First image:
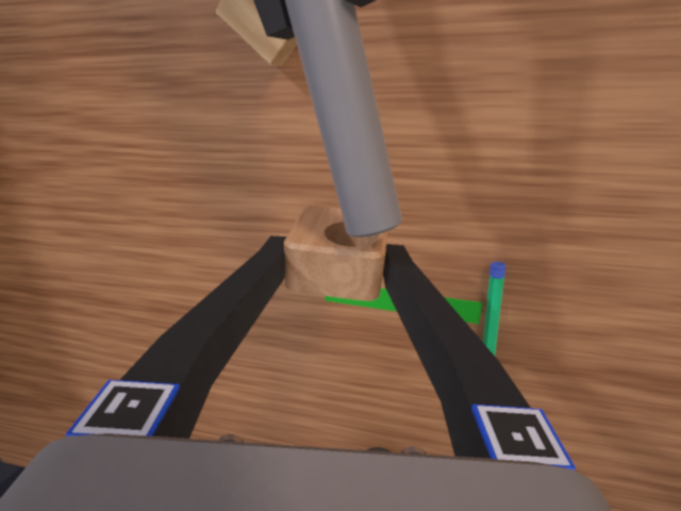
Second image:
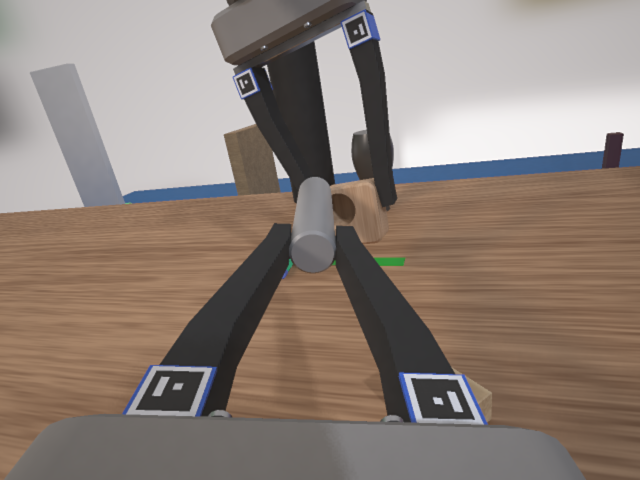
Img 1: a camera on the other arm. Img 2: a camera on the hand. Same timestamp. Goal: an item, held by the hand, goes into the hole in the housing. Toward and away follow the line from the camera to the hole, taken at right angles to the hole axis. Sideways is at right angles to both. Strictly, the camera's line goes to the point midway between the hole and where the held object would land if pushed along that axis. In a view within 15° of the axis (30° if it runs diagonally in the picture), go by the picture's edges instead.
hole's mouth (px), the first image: (351, 233)
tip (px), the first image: (375, 228)
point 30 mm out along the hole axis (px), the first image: (356, 171)
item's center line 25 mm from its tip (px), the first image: (360, 168)
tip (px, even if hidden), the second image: (315, 192)
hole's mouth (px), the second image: (339, 210)
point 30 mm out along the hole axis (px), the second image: (324, 219)
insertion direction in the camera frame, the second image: [0.37, -0.28, 0.89]
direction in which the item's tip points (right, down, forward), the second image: [0.00, -0.41, 0.91]
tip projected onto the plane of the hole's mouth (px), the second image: (321, 189)
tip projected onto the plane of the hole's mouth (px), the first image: (372, 254)
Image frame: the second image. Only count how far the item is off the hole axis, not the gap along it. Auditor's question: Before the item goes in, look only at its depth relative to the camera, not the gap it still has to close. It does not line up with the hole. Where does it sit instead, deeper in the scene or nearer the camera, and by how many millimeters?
Deeper in the scene, 5 mm
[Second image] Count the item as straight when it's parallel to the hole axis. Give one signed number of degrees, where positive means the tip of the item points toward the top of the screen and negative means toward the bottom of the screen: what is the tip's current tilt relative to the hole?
16.9
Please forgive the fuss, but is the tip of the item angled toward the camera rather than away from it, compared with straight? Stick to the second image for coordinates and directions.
No
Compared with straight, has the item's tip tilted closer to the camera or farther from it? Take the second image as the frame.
Farther from the camera.
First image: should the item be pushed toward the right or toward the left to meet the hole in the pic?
toward the left
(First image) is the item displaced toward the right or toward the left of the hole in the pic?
toward the right
